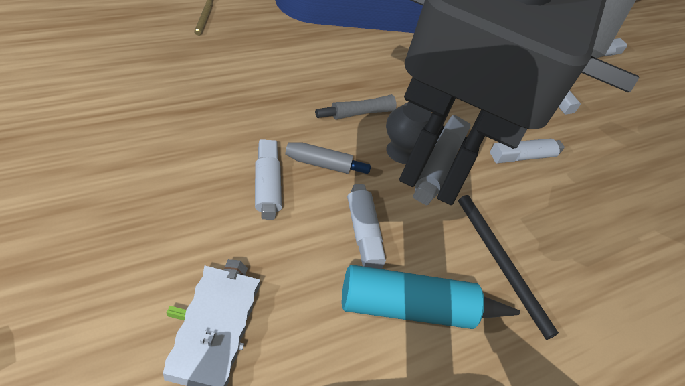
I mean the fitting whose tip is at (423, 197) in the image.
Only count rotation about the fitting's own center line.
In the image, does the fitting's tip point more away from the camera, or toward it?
Toward

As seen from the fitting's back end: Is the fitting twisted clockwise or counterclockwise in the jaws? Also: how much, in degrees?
Counterclockwise, 6.9°
